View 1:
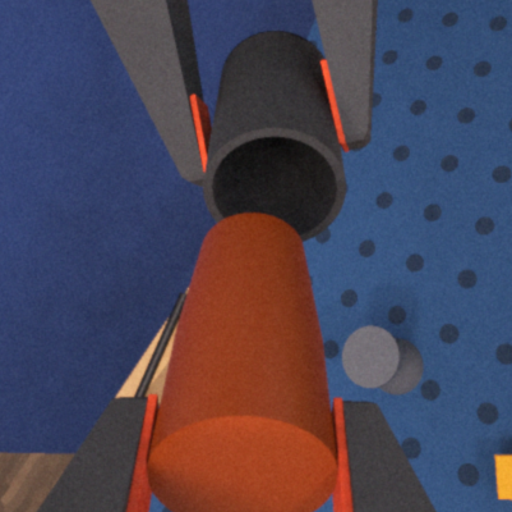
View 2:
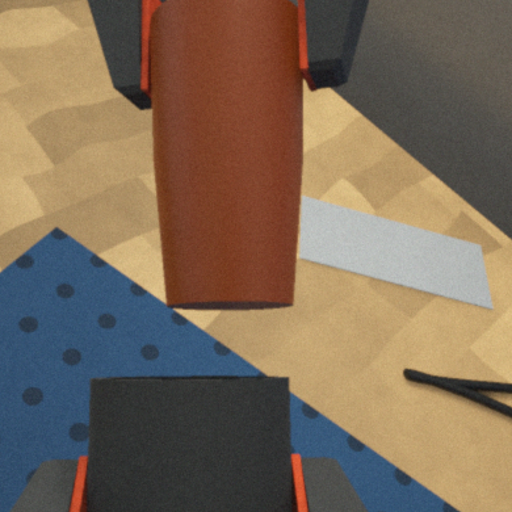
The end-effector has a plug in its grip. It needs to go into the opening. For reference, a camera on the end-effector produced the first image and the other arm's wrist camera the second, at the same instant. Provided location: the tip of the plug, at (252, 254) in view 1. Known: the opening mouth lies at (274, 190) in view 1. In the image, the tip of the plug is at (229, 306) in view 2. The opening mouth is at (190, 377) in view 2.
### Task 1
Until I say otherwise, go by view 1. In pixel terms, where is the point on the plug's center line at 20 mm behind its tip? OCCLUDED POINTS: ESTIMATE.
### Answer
(249, 334)
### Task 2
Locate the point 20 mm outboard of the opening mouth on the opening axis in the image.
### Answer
(273, 258)
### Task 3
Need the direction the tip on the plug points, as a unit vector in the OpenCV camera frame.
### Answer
[-0.02, -0.55, 0.83]
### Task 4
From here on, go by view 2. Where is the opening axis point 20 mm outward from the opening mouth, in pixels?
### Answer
(191, 236)
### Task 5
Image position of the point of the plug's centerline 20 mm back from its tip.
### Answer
(228, 177)
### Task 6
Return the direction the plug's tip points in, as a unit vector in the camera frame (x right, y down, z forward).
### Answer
[0.01, 0.98, -0.17]
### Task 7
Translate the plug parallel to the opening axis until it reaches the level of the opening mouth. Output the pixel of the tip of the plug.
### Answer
(230, 376)
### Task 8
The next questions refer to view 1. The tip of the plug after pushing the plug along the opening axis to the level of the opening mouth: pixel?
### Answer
(254, 220)
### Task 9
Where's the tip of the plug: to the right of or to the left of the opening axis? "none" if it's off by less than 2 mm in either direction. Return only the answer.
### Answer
left
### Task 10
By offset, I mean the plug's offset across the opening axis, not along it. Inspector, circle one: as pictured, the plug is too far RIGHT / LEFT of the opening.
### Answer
Left
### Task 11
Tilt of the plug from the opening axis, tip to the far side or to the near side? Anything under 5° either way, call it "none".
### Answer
none
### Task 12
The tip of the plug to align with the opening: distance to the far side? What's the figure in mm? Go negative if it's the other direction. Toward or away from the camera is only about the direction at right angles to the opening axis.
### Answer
-7.3
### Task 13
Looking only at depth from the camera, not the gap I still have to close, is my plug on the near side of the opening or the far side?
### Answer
It's on the far side.
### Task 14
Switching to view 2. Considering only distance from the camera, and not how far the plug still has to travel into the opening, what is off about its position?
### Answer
It is too far from the camera
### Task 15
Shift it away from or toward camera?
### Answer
Toward
